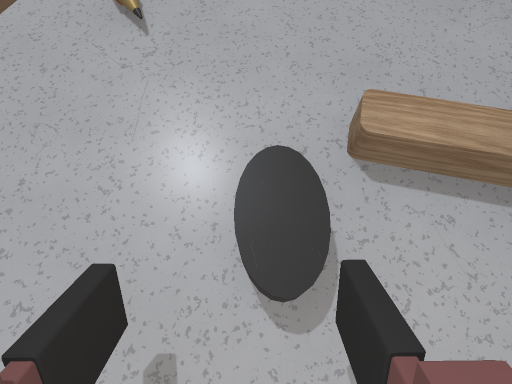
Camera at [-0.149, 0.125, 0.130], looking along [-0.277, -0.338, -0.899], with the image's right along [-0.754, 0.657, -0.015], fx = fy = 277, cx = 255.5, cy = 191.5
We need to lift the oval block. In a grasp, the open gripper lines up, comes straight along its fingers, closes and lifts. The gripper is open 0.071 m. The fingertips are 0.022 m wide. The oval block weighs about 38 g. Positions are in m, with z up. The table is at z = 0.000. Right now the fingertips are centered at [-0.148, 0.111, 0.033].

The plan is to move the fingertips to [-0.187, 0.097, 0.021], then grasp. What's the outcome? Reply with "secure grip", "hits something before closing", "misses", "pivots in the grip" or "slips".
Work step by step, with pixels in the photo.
Open fingertips: [199, 207] and [367, 204]
Their height above the table: 0.021 m
Way in: clear.
The fingers overlap it by 0.007 m from their tips.
Width at the pads: 0.040 m
Once gripped, the pads press on it about 5° from head-on.
Weight: about 38 g
Center of mass: [280, 219]
The pads can hold that.
Answer: secure grip
